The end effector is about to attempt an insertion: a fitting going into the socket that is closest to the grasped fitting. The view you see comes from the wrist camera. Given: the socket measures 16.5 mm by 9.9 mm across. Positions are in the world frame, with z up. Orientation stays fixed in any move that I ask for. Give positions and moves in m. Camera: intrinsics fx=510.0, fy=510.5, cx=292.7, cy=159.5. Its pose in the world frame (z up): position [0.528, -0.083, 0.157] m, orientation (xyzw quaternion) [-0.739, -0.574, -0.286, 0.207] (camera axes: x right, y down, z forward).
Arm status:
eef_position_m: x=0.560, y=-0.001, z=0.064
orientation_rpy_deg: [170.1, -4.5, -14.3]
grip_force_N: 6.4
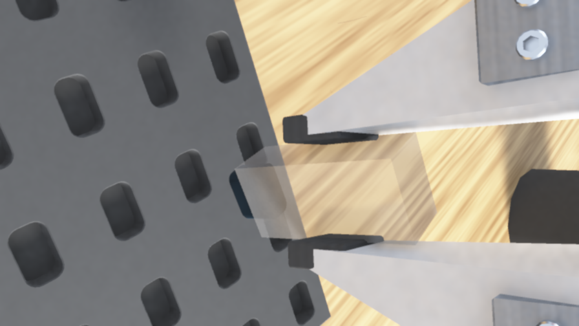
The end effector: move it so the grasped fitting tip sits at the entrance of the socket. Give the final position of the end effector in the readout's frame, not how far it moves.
x=0.557, y=0.000, z=0.036
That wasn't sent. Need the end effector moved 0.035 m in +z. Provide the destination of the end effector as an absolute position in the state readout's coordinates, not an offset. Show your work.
Now at x=0.560, y=-0.001, z=0.064
Move by x=0.000, y=0.000, z=0.035
x: 0.560 + 0.000 = 0.560
y: -0.001 + 0.000 = -0.001
z: 0.064 + 0.035 = 0.099
Answer: x=0.560, y=-0.001, z=0.099
